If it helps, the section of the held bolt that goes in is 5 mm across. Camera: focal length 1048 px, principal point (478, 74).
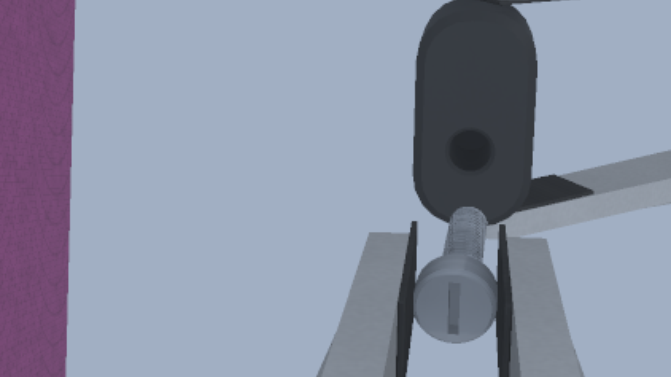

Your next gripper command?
Swing the held bolt's tail end 3 deg to the right and 6 deg nearer to the camera, pivoting on its tip. Shift the held bolt 1.7 mm nearer to the camera. Then push it straight in.
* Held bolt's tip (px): (468, 222)
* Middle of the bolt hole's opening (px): (470, 152)
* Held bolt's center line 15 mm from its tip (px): (458, 280)
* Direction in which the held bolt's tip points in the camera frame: [0.07, -0.31, 0.95]
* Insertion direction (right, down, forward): [0.01, -0.22, 0.98]
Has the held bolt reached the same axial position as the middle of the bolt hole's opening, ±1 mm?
No
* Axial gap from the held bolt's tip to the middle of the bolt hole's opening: 26.3 mm
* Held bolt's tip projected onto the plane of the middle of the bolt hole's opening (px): (471, 162)
